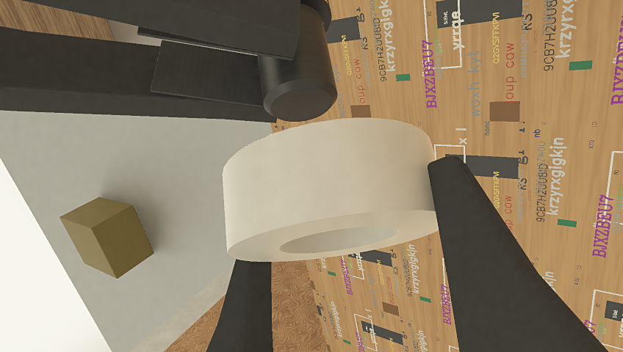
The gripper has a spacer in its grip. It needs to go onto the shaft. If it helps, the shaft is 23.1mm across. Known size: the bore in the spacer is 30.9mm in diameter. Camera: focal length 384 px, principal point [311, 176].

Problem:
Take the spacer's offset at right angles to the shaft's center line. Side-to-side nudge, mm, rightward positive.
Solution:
-4 mm
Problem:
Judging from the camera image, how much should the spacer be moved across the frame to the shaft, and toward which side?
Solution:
4 mm toward the left
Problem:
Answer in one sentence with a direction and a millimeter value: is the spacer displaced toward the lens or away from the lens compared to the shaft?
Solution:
It is displaced 4 mm toward the lens.
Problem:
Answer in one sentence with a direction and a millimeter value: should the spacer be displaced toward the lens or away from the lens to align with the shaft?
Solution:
It should be displaced 4 mm away from the lens.
